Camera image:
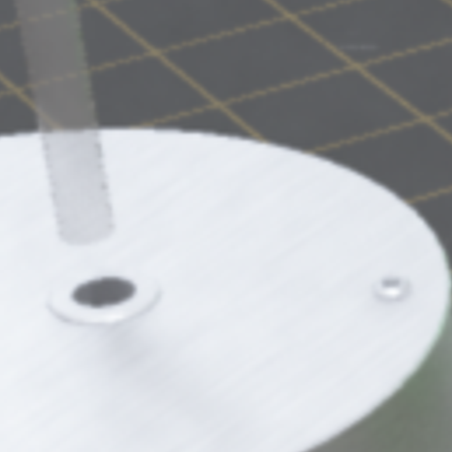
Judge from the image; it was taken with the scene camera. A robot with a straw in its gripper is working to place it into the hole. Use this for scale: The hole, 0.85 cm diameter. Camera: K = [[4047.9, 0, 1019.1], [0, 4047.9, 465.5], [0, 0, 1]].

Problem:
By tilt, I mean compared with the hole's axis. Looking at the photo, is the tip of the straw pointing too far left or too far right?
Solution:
It's pointing too far right.
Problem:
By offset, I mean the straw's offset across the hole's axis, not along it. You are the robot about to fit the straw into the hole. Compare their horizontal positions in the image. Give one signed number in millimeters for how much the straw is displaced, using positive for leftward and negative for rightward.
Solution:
+1.0 mm
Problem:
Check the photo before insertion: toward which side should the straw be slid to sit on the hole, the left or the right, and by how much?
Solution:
The right, 1.0 mm
